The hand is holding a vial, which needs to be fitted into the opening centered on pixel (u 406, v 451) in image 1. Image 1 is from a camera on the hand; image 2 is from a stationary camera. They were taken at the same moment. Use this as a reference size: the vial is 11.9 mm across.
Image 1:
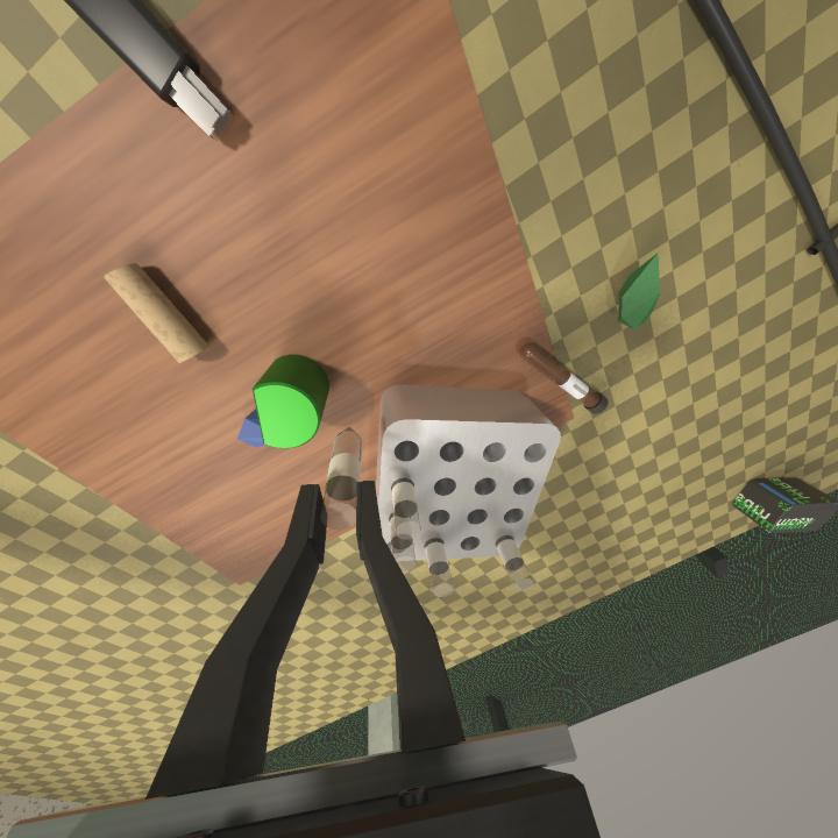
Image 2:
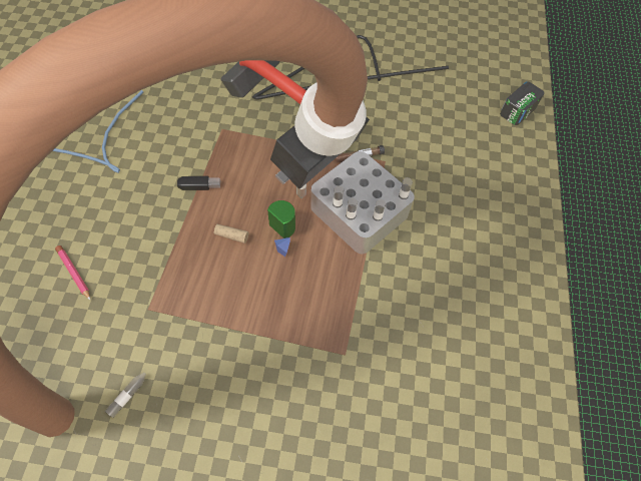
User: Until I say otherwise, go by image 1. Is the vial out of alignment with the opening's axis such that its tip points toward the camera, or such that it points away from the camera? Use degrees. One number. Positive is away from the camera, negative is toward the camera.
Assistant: 0
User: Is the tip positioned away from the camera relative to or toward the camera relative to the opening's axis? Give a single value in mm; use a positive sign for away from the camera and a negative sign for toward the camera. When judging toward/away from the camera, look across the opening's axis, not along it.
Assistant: -14.6
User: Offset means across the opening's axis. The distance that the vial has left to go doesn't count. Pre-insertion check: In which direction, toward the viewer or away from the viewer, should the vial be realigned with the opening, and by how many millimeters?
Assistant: Away from the viewer, 14.6 mm
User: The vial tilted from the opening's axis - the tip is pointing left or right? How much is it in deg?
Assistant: 0 degrees
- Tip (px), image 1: (349, 430)
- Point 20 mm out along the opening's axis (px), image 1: (410, 476)
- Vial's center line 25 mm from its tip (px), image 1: (345, 461)
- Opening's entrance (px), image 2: (324, 191)
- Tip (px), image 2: (301, 197)
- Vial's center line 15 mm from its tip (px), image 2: (301, 190)
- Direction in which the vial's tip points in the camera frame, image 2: [-0.03, 0.48, 0.88]
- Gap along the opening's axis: 1.2 mm
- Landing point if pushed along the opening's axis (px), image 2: (301, 198)
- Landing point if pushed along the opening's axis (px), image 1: (349, 428)
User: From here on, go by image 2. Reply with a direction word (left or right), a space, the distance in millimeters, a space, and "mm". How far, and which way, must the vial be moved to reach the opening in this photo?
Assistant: right 28.9 mm
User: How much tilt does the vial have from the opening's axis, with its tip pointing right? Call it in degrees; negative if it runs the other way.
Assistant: 0
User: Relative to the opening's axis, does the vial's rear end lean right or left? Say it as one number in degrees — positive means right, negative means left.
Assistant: 0
